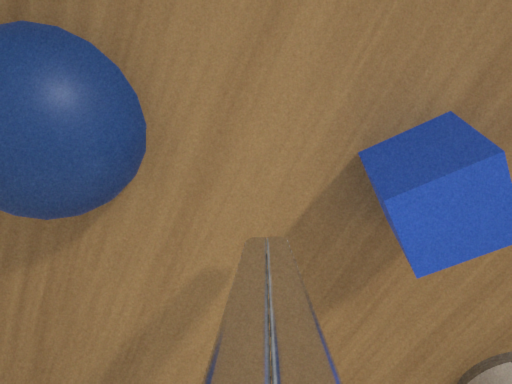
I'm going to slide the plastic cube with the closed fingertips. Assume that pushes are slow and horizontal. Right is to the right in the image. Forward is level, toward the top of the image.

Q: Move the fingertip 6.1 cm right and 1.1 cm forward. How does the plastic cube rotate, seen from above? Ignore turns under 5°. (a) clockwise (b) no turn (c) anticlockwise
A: c
